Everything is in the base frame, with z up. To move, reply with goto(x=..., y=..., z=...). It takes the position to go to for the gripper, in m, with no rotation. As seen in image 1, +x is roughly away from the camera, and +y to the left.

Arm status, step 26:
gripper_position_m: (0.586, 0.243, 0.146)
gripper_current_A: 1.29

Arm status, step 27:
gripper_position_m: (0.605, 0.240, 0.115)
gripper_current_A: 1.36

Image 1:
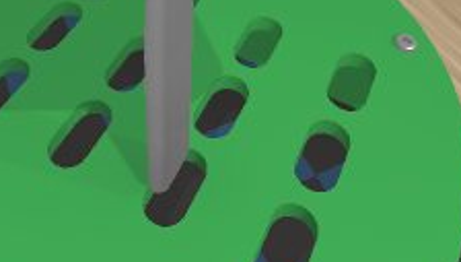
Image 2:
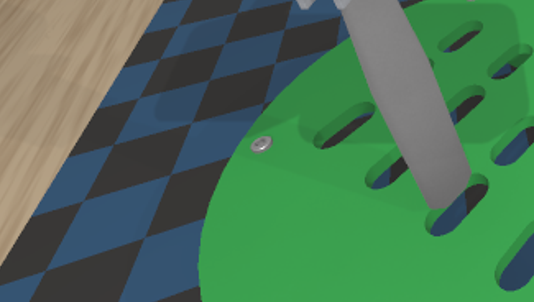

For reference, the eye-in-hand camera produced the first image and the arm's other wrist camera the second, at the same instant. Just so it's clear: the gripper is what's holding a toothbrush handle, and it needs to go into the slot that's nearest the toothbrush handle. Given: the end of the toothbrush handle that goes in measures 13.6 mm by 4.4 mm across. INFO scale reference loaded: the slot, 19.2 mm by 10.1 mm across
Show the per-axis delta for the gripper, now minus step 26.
(0.019, -0.003, -0.031)
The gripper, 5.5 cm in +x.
goto(x=0.660, y=0.240, z=0.115)
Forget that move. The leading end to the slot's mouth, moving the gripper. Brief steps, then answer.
Now at (0.605, 0.240, 0.115)
Move by (-0.001, -0.002, -0.001)
x: 0.605 - 0.001 = 0.604
y: 0.240 - 0.002 = 0.238
z: 0.115 - 0.001 = 0.114
Final answer: goto(x=0.604, y=0.238, z=0.114)
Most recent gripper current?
1.36 A
